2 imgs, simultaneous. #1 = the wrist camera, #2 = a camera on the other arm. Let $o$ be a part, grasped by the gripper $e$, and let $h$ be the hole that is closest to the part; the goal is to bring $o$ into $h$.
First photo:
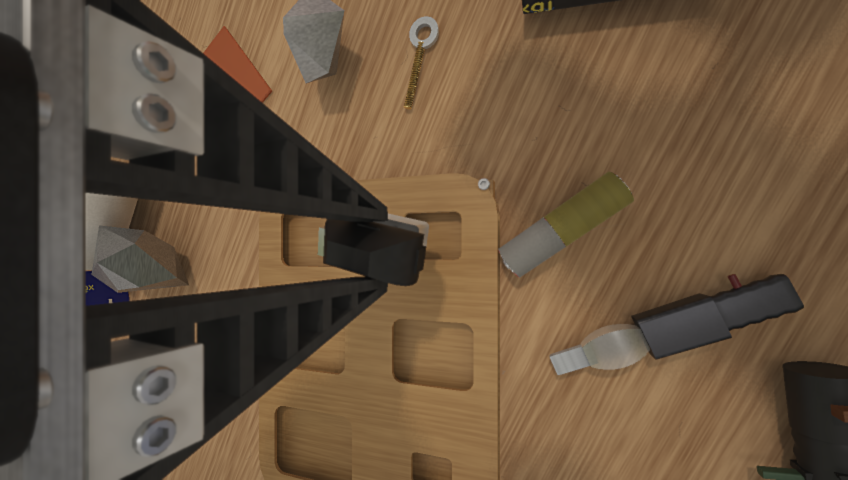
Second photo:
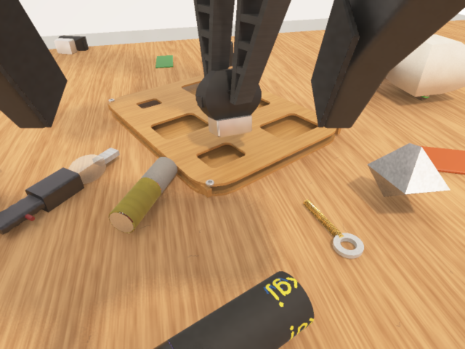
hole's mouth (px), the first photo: (431, 236)
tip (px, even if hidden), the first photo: (402, 237)
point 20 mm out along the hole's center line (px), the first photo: (415, 234)
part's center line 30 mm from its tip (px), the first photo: (359, 253)
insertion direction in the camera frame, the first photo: [0.33, 0.00, 0.94]
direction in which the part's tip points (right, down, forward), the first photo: [0.43, -0.21, 0.88]
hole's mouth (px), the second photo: (221, 154)
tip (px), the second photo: (230, 131)
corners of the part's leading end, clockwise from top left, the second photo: (209, 131), (240, 126), (252, 132), (219, 137)
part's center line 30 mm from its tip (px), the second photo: (227, 82)
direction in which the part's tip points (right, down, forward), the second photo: [0.05, 0.92, 0.38]
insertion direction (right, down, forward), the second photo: [0.01, 0.81, 0.59]
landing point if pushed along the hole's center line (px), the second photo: (230, 149)
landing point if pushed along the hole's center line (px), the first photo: (413, 238)
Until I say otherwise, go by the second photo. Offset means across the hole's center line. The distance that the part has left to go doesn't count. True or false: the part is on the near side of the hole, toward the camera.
False
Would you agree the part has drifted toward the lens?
No
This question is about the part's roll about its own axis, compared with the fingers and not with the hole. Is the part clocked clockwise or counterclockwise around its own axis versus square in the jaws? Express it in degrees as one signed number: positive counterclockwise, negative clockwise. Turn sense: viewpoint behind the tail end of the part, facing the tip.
-14
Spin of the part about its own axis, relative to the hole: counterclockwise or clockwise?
clockwise
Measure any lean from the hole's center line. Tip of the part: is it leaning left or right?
Right.
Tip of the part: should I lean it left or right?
Left.
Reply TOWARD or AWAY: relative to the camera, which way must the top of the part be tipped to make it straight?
TOWARD
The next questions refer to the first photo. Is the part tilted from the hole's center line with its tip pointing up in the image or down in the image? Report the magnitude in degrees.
up, 13°
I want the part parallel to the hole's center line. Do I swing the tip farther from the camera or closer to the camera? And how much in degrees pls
farther, 5°
